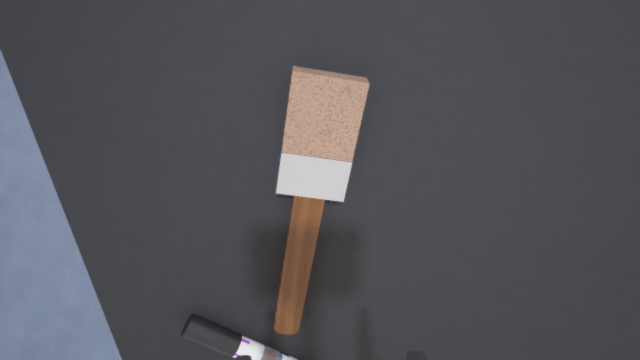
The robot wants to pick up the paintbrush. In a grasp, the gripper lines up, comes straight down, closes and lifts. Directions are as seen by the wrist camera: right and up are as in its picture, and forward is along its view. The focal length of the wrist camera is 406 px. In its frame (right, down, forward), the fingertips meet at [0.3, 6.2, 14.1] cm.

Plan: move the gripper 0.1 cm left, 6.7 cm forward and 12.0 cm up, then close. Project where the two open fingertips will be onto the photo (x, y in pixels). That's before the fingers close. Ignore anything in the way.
[272, 67] and [377, 67]

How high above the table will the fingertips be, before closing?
0.8 cm

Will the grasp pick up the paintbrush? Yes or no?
No

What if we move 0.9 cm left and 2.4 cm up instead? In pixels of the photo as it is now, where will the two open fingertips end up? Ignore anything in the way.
[225, 289] and [380, 286]

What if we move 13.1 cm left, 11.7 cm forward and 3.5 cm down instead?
[76, 333] and [162, 331]
